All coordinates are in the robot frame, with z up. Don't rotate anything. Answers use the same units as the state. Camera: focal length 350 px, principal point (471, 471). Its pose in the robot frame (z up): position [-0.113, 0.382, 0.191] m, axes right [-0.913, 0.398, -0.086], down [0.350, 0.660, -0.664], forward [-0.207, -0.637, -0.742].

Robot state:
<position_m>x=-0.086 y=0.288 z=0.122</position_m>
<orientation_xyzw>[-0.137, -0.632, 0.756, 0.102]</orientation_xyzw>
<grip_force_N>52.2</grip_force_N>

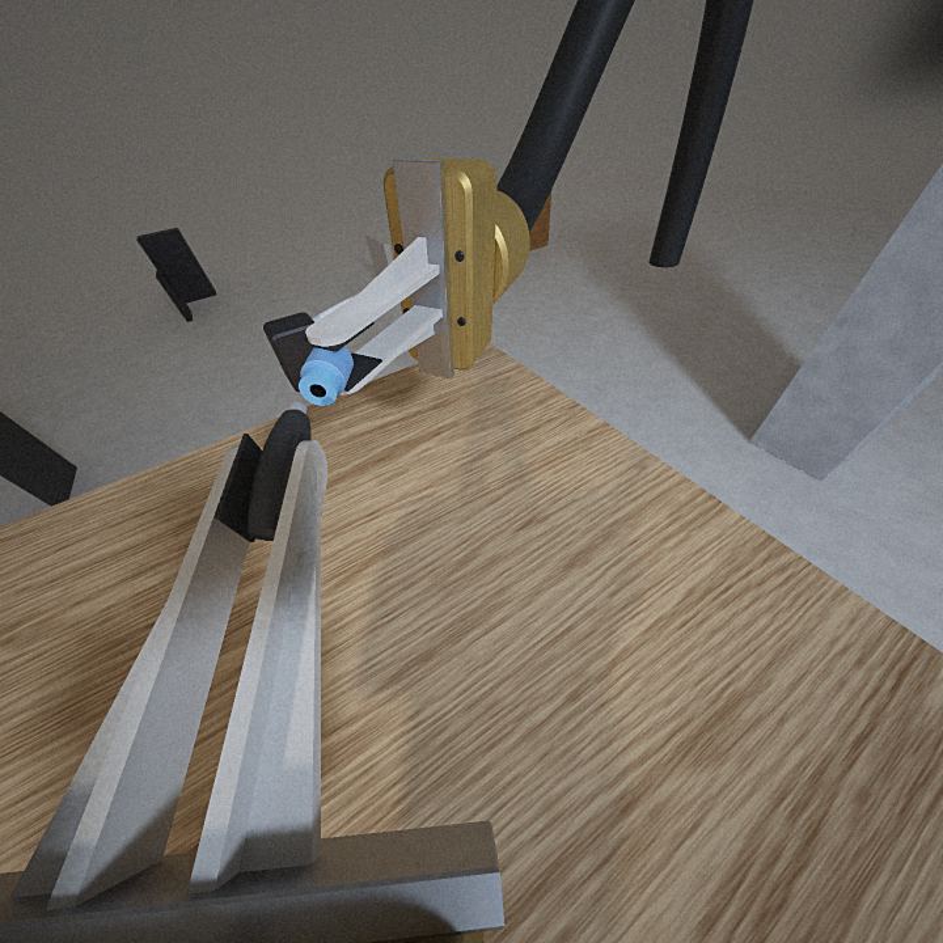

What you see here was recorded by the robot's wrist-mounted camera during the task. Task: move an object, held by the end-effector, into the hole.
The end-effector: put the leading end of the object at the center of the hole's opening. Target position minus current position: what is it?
x=-0.007 y=-0.010 z=-0.002
